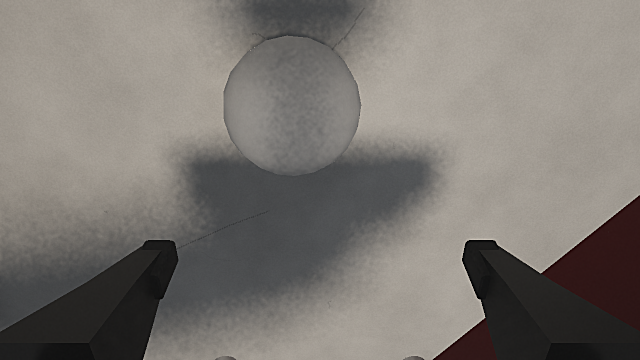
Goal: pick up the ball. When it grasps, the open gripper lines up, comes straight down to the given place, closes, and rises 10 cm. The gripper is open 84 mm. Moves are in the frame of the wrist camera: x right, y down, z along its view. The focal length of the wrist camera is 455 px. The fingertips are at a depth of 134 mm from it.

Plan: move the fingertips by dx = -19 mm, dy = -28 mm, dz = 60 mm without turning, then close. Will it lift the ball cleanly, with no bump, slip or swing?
No
